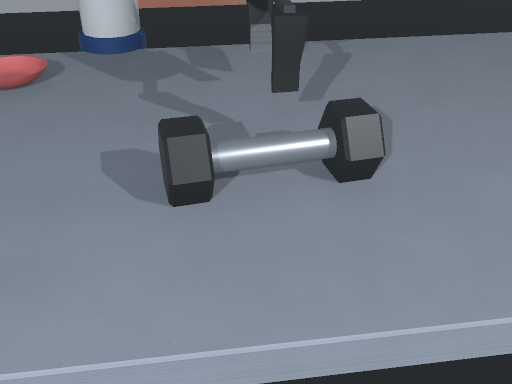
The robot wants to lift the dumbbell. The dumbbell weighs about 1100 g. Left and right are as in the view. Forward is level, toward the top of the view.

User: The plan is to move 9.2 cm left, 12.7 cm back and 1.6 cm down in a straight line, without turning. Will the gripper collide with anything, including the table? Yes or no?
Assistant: Yes
